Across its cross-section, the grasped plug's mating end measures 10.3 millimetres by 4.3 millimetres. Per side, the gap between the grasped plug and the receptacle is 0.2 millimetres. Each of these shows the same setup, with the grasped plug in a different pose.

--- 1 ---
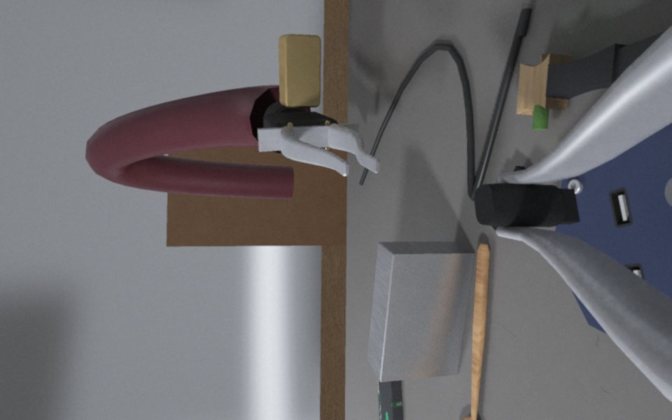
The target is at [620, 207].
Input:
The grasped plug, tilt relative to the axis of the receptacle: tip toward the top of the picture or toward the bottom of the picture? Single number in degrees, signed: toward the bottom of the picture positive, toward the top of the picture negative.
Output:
0.2

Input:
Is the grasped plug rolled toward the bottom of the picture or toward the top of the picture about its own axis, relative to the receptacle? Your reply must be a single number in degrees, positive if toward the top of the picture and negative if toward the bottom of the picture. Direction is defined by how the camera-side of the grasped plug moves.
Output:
0.0

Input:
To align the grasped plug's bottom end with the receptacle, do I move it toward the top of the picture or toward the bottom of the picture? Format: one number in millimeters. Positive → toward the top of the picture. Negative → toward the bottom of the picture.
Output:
0

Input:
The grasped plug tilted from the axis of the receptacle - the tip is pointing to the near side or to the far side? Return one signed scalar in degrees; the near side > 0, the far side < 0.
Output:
0.0
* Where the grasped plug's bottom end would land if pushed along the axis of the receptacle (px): [620, 207]

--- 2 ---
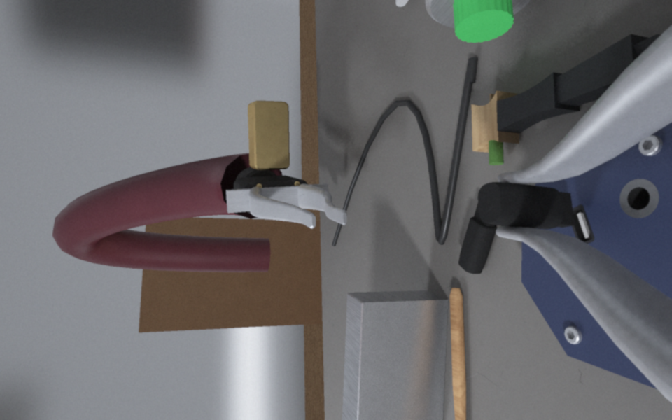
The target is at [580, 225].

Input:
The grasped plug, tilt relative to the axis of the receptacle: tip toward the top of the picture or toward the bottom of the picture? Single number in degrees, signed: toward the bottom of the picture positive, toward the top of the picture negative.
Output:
2.2

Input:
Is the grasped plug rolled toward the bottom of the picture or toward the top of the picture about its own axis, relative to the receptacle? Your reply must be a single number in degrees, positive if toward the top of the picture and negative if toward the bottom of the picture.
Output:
-12.2

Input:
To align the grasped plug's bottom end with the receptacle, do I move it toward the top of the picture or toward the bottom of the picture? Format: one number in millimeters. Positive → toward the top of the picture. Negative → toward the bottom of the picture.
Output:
-5

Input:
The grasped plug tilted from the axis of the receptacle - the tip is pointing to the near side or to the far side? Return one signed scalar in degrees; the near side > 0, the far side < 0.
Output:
-4.9
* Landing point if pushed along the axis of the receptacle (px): [576, 210]

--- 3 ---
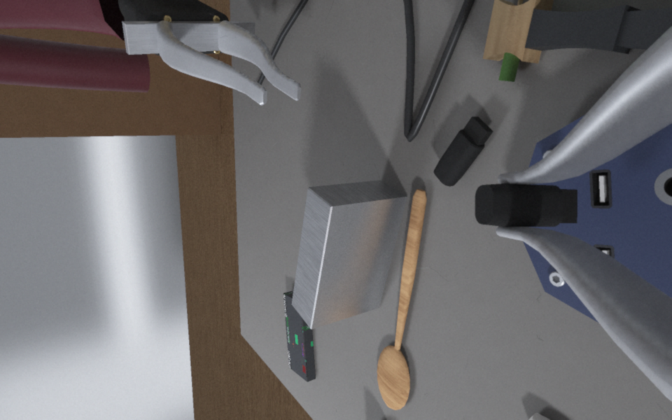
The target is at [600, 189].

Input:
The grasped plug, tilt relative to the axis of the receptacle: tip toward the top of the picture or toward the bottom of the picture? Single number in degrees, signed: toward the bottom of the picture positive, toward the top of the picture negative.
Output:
10.4

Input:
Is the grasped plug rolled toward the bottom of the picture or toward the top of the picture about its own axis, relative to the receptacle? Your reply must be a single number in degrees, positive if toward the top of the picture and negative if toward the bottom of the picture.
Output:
2.0

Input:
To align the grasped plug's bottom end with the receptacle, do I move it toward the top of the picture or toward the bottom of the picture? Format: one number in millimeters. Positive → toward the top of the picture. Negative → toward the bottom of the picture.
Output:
4

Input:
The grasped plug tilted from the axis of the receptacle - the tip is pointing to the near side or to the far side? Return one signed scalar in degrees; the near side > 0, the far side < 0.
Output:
17.3
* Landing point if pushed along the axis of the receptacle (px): [591, 202]

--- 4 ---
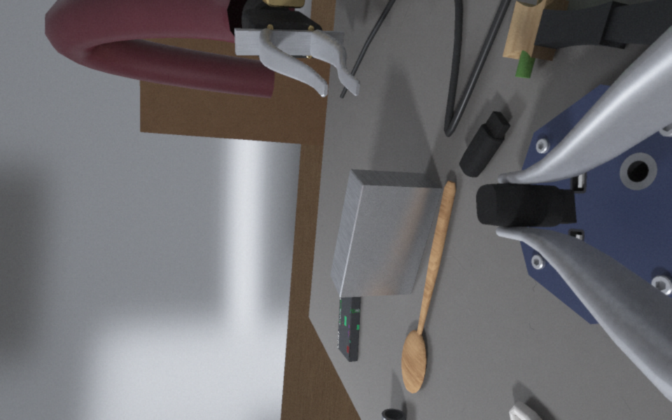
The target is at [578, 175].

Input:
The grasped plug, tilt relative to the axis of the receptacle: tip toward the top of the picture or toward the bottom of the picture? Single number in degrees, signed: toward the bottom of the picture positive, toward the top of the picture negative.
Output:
0.0

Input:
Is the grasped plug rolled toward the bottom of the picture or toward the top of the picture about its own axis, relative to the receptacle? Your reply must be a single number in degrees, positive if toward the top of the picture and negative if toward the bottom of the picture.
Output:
8.4

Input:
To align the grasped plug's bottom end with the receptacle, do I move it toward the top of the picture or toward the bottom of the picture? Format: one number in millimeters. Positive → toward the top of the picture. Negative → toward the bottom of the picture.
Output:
10

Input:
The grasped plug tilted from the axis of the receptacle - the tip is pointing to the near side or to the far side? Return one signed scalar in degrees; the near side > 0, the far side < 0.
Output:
0.0
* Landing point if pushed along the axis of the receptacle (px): [594, 207]

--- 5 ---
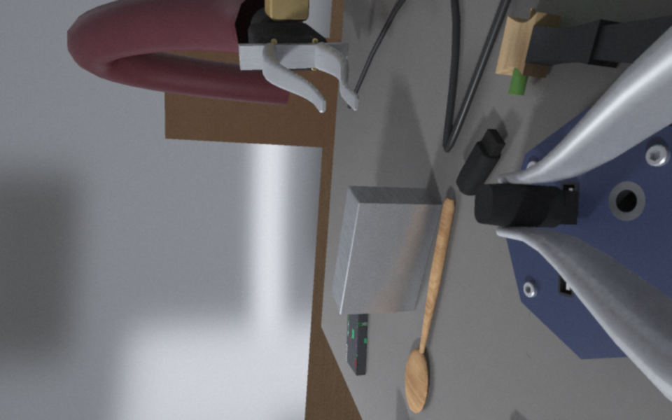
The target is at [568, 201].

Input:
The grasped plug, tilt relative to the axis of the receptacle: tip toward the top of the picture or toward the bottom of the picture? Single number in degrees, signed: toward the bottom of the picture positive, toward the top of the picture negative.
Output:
1.1

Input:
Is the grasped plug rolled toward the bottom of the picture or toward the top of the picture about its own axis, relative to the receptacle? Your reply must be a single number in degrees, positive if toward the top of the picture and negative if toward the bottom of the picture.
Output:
-0.3

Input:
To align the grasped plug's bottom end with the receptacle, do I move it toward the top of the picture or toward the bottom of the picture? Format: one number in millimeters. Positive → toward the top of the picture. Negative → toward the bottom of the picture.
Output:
2

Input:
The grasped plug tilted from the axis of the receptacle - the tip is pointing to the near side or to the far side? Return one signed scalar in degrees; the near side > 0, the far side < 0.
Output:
0.8
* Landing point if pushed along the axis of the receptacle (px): [576, 207]

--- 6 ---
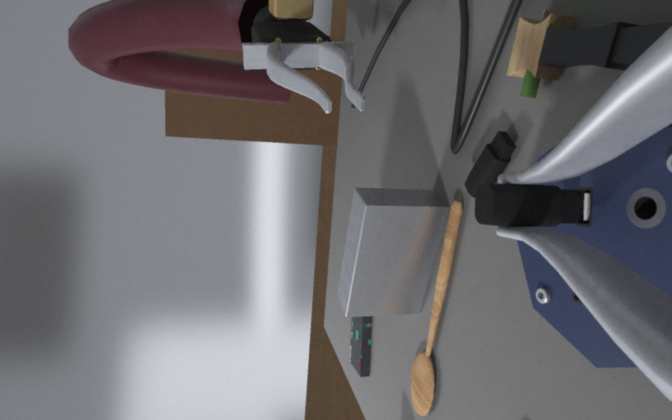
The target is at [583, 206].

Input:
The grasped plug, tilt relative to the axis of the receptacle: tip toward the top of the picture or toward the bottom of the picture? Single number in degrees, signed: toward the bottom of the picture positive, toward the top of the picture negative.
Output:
0.0

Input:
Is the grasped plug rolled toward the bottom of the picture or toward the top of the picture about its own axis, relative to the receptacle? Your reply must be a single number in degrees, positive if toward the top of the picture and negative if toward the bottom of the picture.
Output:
0.0

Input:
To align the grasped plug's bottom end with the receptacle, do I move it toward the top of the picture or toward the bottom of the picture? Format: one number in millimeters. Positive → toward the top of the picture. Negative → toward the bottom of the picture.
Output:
0

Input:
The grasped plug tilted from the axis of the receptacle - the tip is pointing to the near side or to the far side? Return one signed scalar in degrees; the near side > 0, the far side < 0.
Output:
0.0
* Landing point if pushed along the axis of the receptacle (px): [583, 206]

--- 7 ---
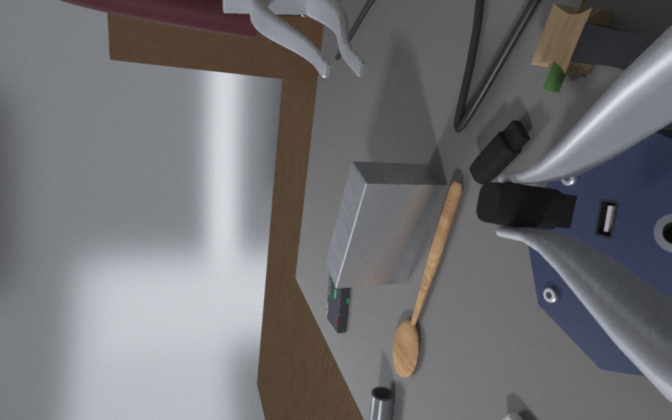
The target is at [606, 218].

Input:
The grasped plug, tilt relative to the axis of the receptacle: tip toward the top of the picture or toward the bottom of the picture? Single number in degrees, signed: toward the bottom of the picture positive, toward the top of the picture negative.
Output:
4.9

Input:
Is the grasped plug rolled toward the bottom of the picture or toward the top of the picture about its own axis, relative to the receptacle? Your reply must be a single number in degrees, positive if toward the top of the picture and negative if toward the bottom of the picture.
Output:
-0.1

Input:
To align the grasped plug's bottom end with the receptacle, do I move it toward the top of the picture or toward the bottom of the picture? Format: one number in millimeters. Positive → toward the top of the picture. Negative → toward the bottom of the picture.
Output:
-3

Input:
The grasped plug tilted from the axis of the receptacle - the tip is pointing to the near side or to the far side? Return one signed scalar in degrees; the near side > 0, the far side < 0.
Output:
0.5
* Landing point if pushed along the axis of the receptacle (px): [595, 211]
